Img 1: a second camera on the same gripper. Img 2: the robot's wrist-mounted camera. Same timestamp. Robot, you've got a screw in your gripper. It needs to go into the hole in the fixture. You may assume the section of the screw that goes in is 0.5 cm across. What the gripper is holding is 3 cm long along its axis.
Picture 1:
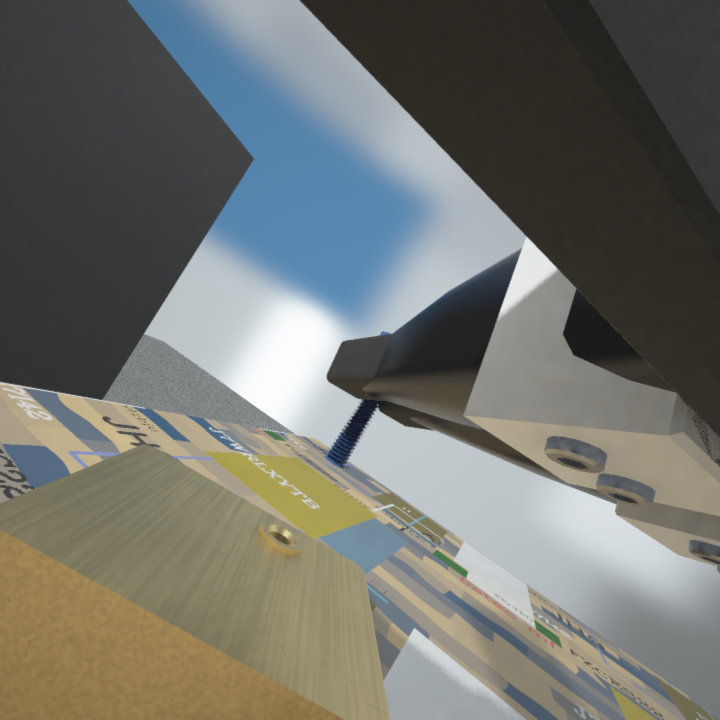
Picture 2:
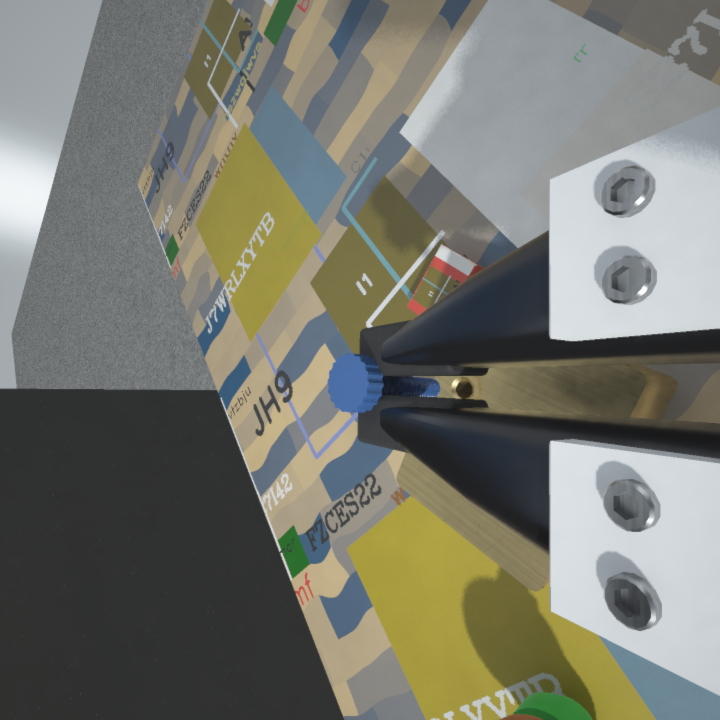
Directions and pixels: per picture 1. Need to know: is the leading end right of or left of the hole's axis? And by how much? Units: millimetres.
right, 1.5 mm
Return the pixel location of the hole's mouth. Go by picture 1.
(282, 535)
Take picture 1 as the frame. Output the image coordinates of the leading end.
(333, 462)
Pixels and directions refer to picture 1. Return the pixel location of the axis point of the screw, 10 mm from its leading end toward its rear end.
(358, 422)
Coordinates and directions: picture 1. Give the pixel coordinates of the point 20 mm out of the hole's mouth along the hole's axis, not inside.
(330, 455)
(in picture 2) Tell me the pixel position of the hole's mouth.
(462, 389)
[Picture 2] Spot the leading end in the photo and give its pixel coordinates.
(432, 388)
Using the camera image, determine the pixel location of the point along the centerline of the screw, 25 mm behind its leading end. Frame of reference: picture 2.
(362, 383)
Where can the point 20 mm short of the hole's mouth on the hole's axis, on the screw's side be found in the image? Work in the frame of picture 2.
(422, 388)
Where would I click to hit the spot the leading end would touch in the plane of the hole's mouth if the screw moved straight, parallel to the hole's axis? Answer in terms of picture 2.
(470, 389)
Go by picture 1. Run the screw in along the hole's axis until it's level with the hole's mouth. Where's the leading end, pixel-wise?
(286, 542)
